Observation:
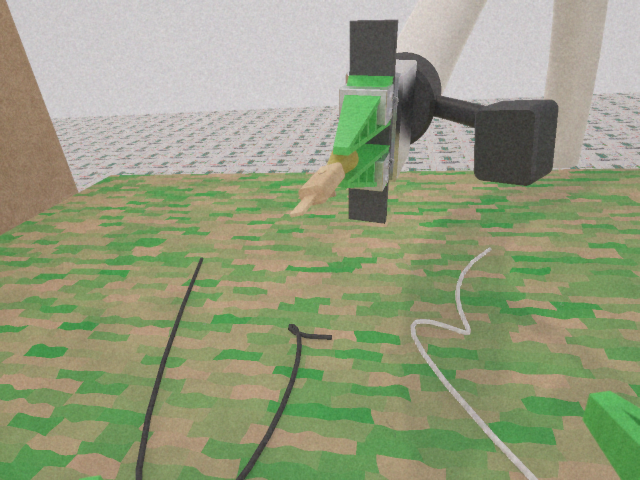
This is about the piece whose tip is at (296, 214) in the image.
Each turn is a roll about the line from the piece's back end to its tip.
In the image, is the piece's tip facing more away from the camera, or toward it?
toward
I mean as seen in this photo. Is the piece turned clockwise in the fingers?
no
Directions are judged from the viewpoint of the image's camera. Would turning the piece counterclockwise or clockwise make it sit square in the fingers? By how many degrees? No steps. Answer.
clockwise, 19°
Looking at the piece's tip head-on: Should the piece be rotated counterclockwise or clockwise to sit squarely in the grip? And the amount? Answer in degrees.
clockwise, 19°
